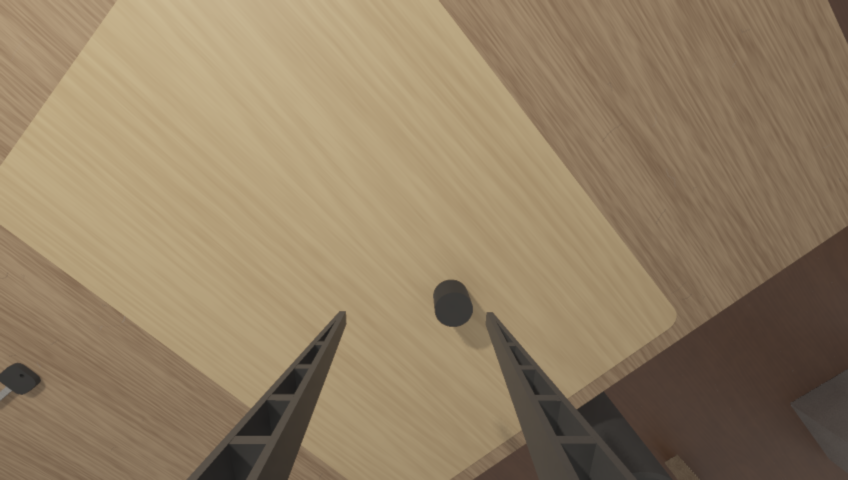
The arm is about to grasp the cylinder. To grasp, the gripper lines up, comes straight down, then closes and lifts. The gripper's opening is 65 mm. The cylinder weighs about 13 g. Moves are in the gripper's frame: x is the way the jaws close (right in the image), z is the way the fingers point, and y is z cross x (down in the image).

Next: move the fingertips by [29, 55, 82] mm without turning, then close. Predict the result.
The fingers miss it, and close on air.

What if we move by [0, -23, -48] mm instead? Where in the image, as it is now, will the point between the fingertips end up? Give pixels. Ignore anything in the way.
[416, 334]

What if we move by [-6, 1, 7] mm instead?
[404, 313]

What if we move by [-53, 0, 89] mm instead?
[346, 254]

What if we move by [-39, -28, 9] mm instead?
[334, 254]

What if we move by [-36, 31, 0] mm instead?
[343, 373]

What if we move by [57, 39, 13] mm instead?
[521, 369]

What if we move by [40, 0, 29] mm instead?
[489, 291]

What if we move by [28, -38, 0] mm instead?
[482, 241]
